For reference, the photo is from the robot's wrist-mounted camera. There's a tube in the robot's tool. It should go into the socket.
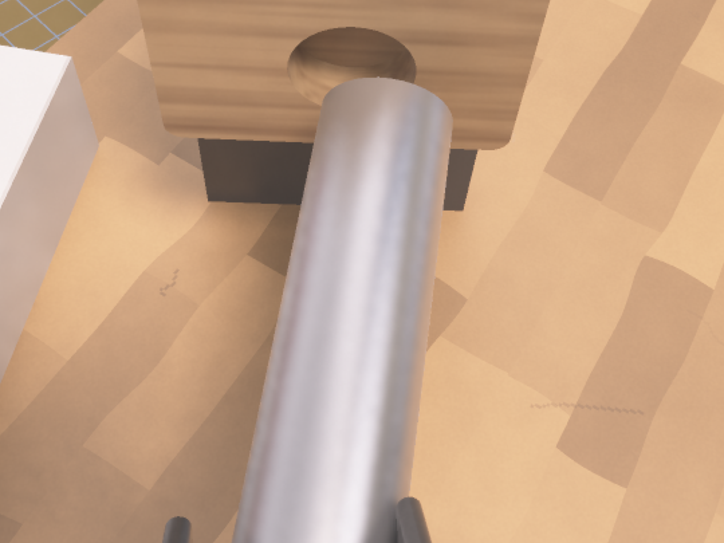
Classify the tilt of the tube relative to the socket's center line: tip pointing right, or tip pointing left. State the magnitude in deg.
right, 7 degrees
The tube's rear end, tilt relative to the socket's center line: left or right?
left
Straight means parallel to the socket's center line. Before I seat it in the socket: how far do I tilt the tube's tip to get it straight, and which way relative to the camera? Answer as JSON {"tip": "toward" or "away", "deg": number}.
{"tip": "away", "deg": 5}
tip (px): (387, 116)
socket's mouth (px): (351, 71)
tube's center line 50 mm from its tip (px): (335, 435)
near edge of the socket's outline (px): (351, 27)
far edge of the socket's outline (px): (352, 111)
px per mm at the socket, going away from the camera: 4.0
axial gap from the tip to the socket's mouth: 9.4 mm
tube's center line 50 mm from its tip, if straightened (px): (385, 429)
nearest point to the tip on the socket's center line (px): (350, 117)
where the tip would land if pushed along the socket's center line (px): (387, 71)
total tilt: 9 degrees
